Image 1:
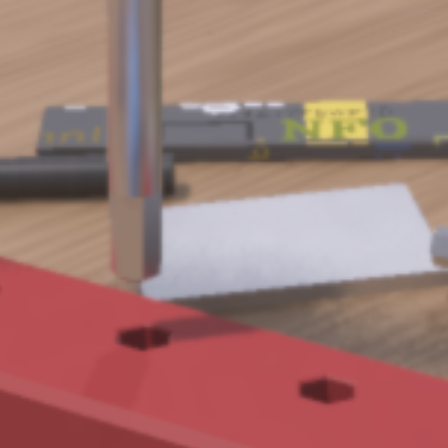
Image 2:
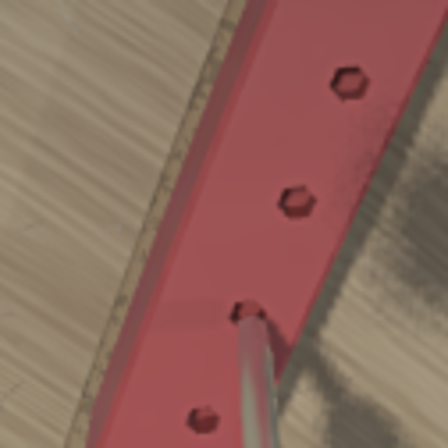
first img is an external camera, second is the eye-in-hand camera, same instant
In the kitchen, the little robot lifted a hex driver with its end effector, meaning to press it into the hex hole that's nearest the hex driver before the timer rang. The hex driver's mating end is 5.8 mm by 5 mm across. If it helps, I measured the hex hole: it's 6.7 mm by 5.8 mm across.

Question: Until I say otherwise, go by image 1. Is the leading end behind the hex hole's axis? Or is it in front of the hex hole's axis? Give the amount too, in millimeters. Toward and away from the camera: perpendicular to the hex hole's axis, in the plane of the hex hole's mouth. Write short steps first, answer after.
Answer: Image 1: leading end at [135, 273], hex hole at [143, 337]
Image 2: leading end at [251, 328], hex hole at [247, 316]
Let g be the gap along the axis, d the offset away from image 1's camera, and s the offset to the right in image 1
s ≈ -0.9 mm
In image 1 it looks 6.9 mm out along the axis: 0.91 g + 0.42 d = 6.9
In image 2 it looks 0.4 mm across the axis (right is positive): 0.99 d + 0.15 s = 0.4
Solving: g = 7.3 mm, d = 0.5 mm
Answer: behind, 0.5 mm

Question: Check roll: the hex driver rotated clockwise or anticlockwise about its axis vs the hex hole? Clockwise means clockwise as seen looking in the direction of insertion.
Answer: anticlockwise

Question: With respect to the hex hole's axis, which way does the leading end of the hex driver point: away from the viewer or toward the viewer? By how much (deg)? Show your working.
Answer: If it were straight, the hex driver would be seen about 67° from end-on
It's seen about 66° from end-on
Its rear end leans 67 - 66 = 1° toward the viewer, so its leading end points away from the viewer
Answer: away, 1 degree

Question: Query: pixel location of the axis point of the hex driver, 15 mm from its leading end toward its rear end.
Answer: [135, 142]

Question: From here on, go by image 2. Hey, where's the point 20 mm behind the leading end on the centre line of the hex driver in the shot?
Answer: [256, 379]

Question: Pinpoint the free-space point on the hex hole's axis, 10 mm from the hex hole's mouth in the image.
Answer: [249, 339]

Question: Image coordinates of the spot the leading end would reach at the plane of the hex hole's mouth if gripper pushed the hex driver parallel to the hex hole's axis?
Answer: [249, 311]

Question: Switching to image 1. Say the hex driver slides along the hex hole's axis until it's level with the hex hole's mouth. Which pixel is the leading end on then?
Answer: [135, 334]

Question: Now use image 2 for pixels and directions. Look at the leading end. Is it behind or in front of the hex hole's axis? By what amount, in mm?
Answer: in front, 1.0 mm

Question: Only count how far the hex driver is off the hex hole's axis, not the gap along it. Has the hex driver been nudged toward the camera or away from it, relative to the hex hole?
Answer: Toward it
